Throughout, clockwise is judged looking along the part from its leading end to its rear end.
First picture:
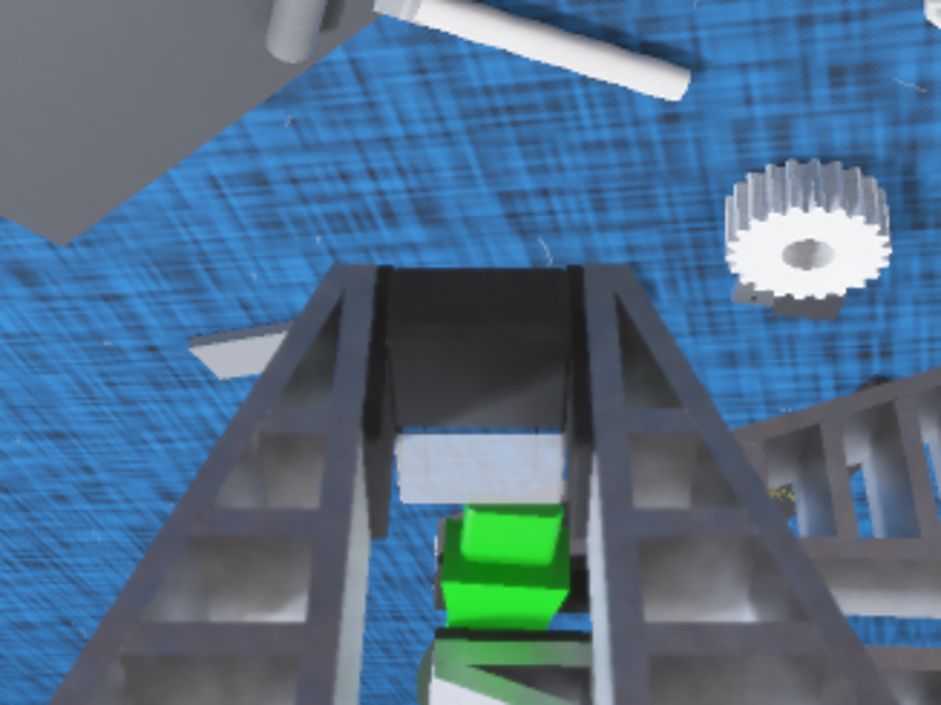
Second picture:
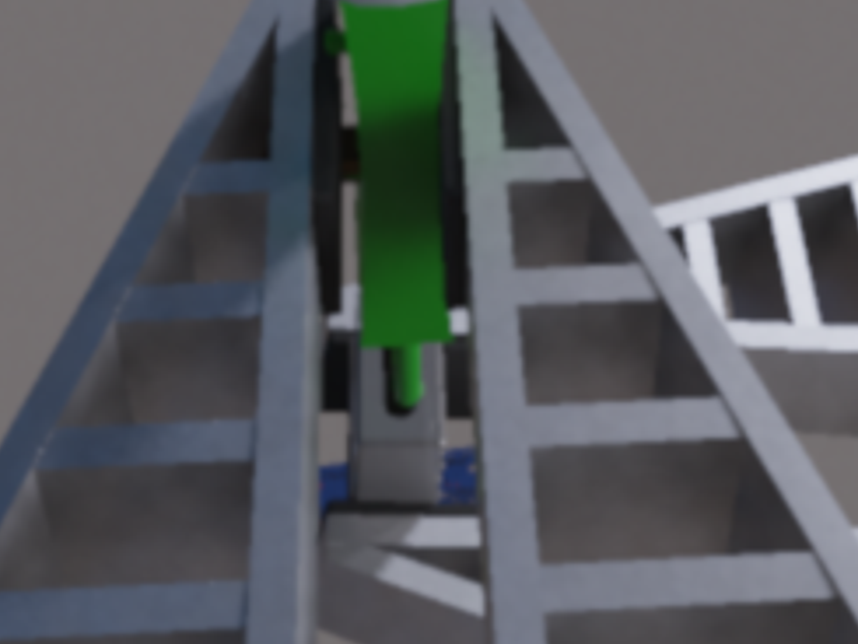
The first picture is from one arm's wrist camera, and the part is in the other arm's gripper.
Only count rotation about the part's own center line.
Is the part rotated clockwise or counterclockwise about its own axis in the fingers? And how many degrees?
2 degrees clockwise
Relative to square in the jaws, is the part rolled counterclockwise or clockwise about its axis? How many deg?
2 degrees clockwise
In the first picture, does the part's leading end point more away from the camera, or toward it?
Toward
